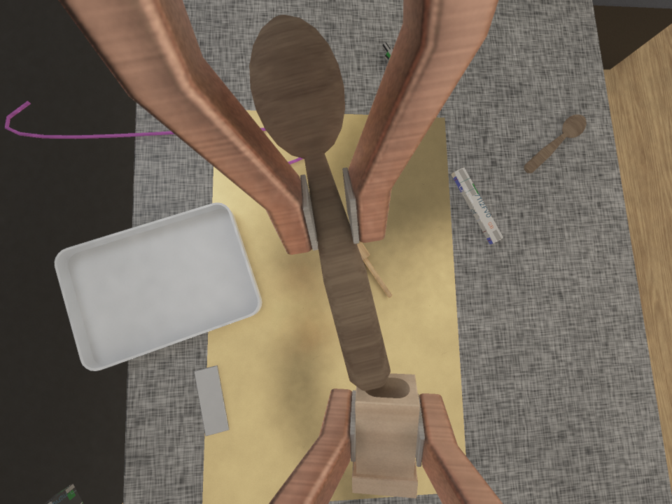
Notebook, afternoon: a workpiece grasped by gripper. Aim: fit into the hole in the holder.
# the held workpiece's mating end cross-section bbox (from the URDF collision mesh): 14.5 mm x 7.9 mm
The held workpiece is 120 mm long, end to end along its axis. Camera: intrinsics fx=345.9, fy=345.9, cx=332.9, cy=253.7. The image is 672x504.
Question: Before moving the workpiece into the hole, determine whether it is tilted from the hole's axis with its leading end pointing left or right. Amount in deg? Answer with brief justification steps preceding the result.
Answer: Leading end at x=372, y=385
50 mm back along its center line: x=336, y=244
If it were straight, that would be at x=374, y=251
The difference has a component of 40.6 px left
At about 3.3 px/mm, that's 40.6 / 3.3 = 12.3 mm
Its rear end leans asin(12.3 / 50) = 14° that way, so its leading end points right
Final answer: right, 14 degrees
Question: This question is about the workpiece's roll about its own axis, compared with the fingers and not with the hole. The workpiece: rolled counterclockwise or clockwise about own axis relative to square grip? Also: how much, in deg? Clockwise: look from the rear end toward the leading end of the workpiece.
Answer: clockwise, 1 degree
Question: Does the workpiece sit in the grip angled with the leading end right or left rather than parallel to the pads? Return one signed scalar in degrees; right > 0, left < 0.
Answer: 5
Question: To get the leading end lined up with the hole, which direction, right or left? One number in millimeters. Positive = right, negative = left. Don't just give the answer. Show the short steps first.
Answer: Leading end at x=372, y=385, hole at x=386, y=387
Gap along the axis ≈ 1.3 mm
Pushed straight in, it lands at x=372, y=388
Its miss has a component of 13.9 px left
Scale that way ≈ 2.94 px/mm
Offset = 13.9 / 2.94 = 4.7 mm
Final answer: 4.7
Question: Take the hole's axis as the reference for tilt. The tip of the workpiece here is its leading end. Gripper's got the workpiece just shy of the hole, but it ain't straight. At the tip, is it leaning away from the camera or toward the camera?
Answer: Toward
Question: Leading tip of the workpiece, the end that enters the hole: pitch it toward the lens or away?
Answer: Away
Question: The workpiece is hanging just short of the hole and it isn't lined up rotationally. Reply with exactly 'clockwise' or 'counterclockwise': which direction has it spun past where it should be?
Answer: counterclockwise
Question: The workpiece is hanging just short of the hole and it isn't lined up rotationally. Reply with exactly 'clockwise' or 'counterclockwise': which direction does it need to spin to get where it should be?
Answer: clockwise
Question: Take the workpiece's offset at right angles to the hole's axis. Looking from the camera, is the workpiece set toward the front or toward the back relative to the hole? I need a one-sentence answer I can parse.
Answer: It is set toward the front.
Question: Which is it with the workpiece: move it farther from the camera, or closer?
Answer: Move it farther from the camera, 1.0 mm.
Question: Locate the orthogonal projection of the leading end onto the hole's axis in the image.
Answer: x=386, y=384
